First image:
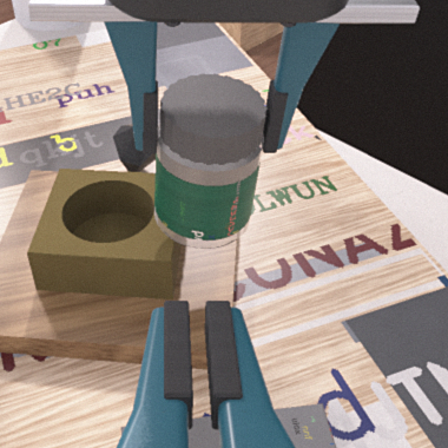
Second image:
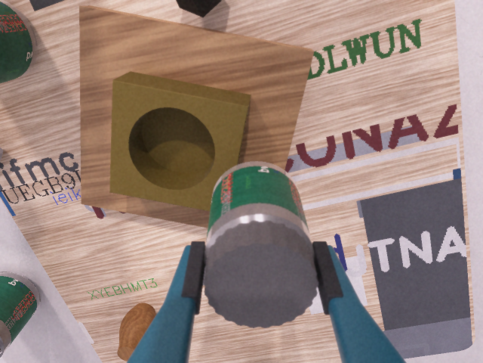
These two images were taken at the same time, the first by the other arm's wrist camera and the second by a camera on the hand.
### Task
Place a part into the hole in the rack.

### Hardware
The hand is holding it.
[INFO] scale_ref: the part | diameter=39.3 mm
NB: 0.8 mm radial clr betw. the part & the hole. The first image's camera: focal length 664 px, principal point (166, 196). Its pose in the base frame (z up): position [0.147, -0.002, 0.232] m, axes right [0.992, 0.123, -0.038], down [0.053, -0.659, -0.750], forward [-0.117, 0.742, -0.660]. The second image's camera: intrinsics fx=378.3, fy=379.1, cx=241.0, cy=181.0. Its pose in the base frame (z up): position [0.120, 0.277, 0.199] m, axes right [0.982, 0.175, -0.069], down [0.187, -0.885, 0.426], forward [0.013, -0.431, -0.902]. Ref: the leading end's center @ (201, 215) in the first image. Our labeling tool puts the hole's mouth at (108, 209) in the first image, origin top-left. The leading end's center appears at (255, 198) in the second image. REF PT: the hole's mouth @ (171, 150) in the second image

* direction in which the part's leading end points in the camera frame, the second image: [0.00, -0.48, 0.88]

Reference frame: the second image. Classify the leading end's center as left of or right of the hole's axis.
right

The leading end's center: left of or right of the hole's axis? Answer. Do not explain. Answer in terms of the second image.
right

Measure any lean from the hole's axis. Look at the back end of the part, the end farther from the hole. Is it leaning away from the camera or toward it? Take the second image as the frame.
Away

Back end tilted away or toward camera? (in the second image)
away
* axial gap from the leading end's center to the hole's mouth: 10.1 mm
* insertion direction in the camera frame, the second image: [0.07, -0.43, 0.90]
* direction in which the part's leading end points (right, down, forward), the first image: [-0.03, 0.71, 0.70]
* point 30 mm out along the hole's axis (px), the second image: (153, 177)

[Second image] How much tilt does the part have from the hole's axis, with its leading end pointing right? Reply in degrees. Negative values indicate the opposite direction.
-5

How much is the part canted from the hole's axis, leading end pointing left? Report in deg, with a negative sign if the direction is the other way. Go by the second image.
5
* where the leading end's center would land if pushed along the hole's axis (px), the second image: (256, 188)
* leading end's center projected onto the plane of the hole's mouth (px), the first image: (201, 233)
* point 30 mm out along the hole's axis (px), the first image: (101, 156)
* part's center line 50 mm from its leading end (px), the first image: (212, 119)

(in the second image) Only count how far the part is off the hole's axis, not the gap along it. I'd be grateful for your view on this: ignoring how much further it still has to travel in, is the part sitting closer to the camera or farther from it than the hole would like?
farther

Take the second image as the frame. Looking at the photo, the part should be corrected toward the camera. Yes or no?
Yes
